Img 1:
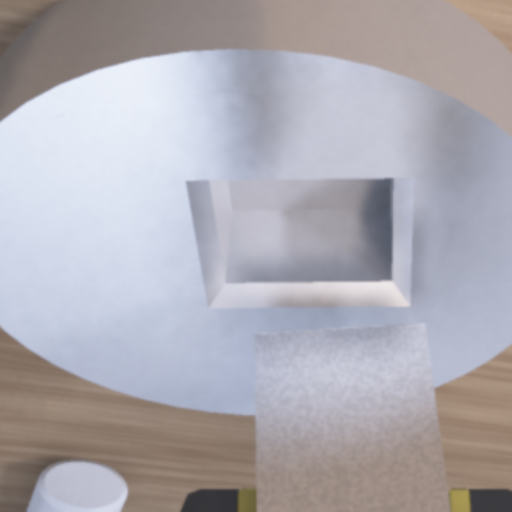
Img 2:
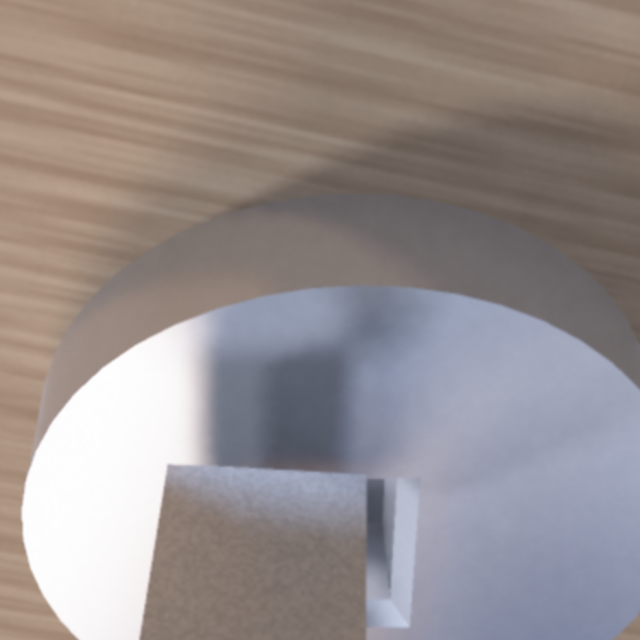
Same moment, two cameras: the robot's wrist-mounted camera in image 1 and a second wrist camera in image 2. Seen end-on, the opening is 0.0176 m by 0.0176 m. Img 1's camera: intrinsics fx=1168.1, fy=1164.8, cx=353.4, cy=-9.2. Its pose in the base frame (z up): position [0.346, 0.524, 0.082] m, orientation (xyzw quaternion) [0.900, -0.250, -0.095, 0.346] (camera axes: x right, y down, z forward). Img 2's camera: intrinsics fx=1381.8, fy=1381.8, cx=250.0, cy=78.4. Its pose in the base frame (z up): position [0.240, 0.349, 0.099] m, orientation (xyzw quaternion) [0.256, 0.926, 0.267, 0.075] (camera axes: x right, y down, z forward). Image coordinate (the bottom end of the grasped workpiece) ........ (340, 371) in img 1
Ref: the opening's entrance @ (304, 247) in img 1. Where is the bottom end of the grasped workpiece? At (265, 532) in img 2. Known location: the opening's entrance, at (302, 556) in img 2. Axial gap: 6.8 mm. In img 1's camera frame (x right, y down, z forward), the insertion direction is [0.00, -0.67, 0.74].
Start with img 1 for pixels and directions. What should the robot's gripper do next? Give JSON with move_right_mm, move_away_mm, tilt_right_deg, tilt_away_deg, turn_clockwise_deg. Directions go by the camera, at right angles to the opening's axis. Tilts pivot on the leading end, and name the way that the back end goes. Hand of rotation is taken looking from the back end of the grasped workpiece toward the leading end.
{"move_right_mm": -3.9, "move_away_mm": -11.6, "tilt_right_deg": -4, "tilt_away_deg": 0, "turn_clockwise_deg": -1}
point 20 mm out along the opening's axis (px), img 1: (297, 439)
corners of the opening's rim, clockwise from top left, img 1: (206, 192), (394, 190), (392, 296), (223, 298)
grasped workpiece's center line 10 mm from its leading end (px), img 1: (347, 466)
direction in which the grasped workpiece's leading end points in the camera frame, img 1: [-0.07, -0.66, 0.74]
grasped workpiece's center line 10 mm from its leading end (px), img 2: (258, 634)
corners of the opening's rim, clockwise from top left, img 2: (205, 494), (399, 492), (391, 615), (211, 617)
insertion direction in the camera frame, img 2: [0.00, -0.53, 0.85]
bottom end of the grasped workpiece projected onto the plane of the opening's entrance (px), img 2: (265, 471)
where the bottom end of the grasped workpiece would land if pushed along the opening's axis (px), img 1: (341, 312)
